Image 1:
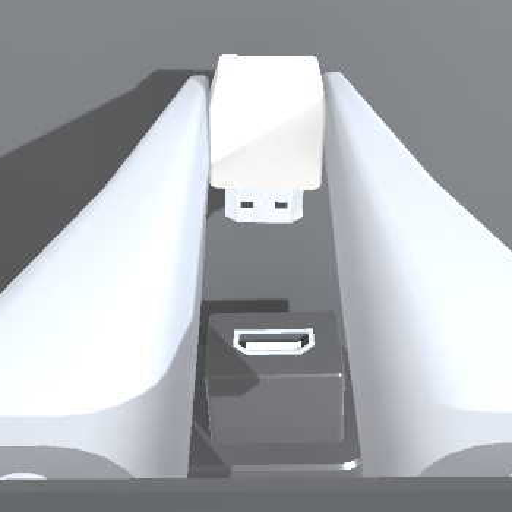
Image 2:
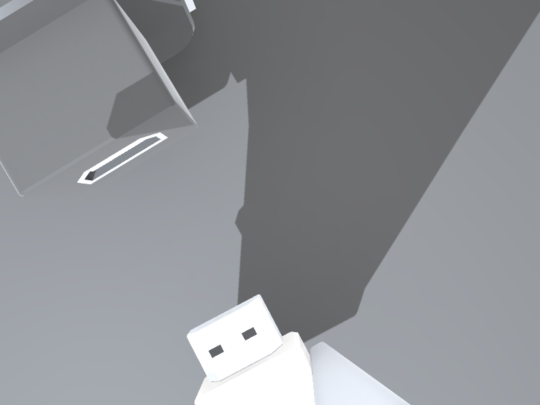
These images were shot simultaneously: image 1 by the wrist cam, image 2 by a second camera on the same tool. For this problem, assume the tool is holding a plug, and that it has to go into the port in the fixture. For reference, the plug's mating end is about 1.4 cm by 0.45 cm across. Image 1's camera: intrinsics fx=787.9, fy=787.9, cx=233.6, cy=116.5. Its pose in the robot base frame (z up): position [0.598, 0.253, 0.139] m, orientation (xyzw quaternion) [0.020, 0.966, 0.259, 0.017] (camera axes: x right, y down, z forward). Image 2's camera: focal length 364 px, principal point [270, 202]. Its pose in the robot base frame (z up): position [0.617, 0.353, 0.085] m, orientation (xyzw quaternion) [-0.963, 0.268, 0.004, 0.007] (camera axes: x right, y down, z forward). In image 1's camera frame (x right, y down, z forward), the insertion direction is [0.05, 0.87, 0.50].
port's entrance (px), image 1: [273, 342]
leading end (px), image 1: [263, 216]
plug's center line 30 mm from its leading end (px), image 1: [268, 71]
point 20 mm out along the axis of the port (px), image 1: [271, 266]
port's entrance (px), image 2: [121, 158]
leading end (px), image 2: [222, 315]
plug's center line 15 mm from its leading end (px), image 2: [263, 394]
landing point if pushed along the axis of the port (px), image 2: [126, 154]
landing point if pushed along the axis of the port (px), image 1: [268, 342]
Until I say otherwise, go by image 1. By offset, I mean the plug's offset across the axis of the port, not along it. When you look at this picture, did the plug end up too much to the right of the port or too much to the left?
left
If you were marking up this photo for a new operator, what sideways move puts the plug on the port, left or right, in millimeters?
Right, 1 mm
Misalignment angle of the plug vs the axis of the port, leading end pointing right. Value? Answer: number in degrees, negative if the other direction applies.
-3.2
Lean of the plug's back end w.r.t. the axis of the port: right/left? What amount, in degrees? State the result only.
right, 3.2 degrees
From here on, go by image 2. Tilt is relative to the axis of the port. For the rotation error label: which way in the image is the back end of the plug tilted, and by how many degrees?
Left, 3.4°
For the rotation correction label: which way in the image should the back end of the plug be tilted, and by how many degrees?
Right, 3.4°
